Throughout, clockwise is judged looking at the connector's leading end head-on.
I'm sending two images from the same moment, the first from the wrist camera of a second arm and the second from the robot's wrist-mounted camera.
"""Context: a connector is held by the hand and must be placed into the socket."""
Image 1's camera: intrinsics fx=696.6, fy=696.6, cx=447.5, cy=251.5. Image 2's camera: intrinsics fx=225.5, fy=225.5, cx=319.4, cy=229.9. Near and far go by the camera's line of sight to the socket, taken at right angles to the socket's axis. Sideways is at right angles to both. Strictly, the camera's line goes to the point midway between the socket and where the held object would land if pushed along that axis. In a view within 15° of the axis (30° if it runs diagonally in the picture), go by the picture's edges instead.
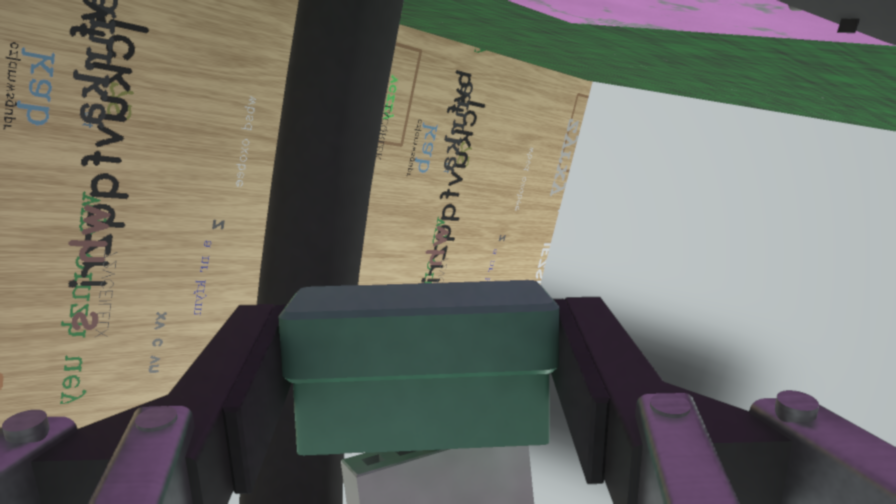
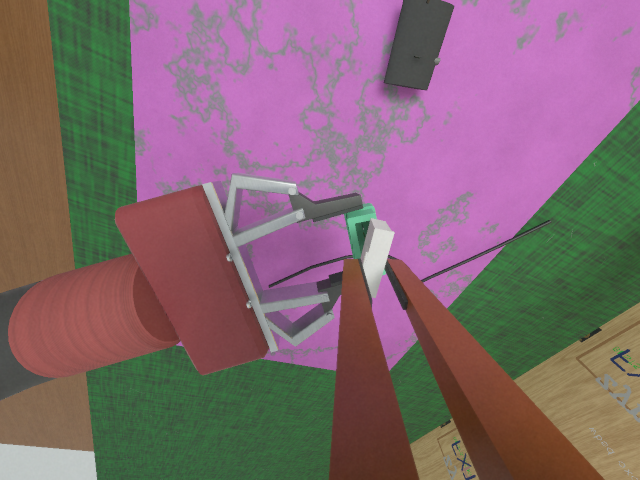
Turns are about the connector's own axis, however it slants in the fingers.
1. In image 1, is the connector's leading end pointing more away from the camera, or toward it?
toward
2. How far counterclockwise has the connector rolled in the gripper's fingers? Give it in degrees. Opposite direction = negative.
11
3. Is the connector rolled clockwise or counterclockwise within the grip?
counterclockwise
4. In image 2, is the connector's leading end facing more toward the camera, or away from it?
away
